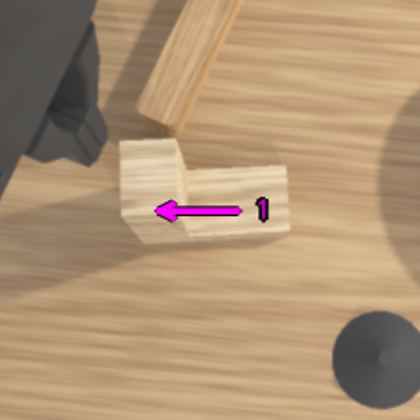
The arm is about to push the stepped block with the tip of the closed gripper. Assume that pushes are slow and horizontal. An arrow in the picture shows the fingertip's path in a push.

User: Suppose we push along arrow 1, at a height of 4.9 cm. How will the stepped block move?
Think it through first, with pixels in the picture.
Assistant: The push goes from (238, 210) to (159, 211).
In the picture, it goes mostly left.
The center of mass is at (184, 198). Projected to the push's height, it's at (180, 188).
The push's line passes below the center of mass.
Pushing left, below the center of mass, turns it clockwise.
Answer: It slides, and turns clockwise by about 30° (seen from above).
